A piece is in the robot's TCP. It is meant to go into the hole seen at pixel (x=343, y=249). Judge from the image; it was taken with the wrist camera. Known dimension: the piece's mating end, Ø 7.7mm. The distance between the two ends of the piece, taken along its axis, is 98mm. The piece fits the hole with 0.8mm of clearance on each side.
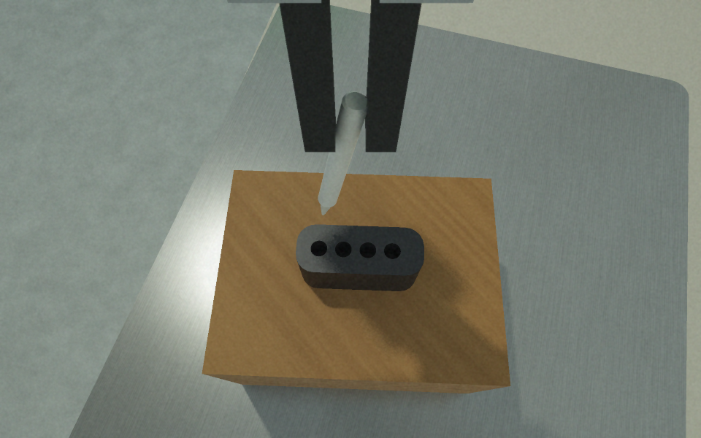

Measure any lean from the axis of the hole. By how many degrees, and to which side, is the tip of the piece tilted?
10° to the left
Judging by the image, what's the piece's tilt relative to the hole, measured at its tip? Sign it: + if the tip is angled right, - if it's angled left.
-10°
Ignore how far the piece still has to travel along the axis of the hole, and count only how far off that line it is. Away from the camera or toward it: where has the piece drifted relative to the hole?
Away from it
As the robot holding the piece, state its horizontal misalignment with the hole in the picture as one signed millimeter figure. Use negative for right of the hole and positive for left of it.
+9.3 mm
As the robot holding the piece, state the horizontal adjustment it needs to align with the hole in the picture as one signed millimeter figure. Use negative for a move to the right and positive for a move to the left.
-9.3 mm
